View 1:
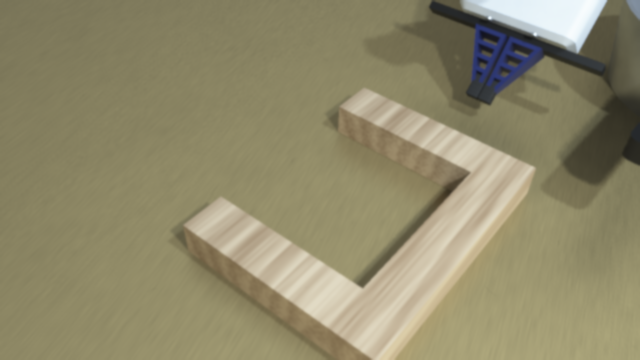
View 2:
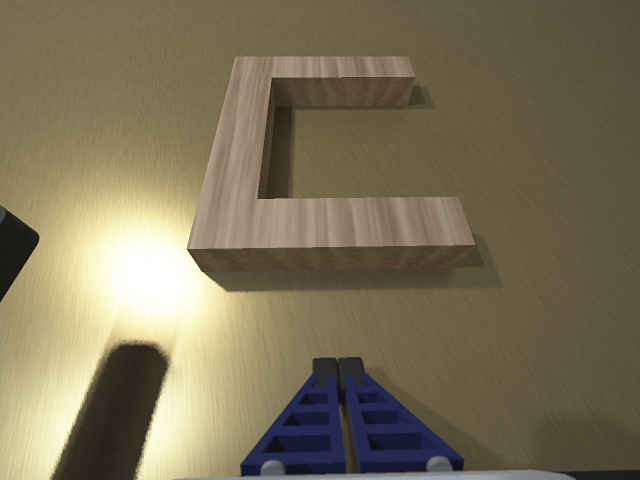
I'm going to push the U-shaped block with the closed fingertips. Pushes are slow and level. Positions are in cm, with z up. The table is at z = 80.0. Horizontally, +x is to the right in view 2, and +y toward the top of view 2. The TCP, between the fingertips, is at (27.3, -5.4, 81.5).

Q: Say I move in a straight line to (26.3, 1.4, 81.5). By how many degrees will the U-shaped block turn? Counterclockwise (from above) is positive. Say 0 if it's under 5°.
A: 0
